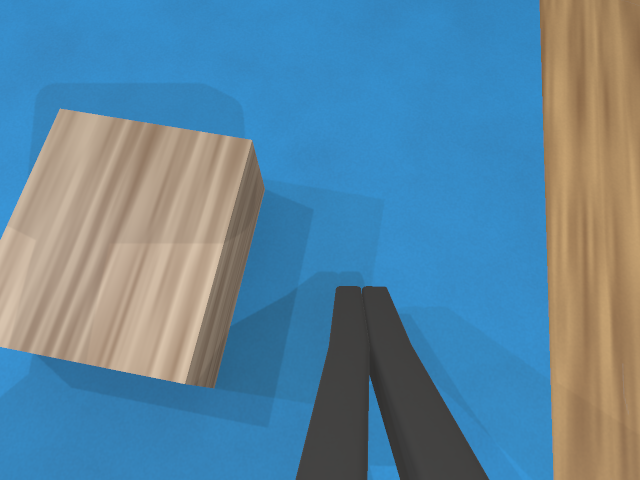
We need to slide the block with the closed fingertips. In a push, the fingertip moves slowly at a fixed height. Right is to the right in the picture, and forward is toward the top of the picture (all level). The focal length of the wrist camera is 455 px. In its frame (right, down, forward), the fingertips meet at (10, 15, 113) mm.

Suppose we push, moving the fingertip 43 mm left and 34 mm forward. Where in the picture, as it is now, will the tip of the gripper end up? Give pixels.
(199, 179)

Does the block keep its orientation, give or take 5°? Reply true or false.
false
